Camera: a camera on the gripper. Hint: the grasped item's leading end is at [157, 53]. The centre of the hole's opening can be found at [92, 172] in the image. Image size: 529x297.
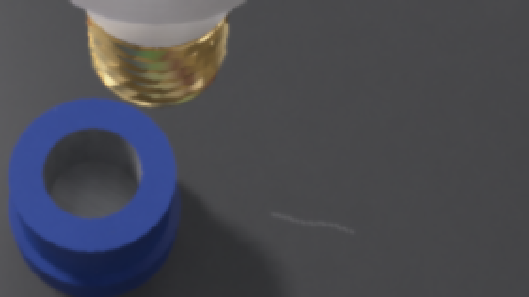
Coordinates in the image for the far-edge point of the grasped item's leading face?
[157, 4]
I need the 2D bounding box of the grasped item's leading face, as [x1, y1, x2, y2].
[97, 4, 217, 105]
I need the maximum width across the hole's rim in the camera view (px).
99 px
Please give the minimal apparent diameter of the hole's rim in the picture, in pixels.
90 px
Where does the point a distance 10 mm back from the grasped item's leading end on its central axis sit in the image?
[157, 14]
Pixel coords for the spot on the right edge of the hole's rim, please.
[141, 172]
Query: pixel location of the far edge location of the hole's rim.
[92, 128]
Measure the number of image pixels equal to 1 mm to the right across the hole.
5.4
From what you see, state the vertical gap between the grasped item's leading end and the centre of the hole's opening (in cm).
5.50 cm
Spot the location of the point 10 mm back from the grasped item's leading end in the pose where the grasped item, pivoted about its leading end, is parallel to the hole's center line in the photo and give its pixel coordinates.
[161, 15]
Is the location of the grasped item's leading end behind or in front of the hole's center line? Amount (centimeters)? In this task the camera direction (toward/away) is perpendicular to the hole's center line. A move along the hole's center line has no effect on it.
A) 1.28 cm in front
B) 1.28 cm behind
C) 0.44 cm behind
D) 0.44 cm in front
D
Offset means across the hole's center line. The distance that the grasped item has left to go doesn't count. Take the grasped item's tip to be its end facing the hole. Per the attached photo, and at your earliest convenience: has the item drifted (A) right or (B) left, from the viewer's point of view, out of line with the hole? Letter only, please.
A
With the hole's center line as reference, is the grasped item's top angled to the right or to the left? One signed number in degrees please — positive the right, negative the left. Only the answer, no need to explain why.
-2
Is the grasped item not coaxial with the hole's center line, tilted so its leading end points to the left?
no
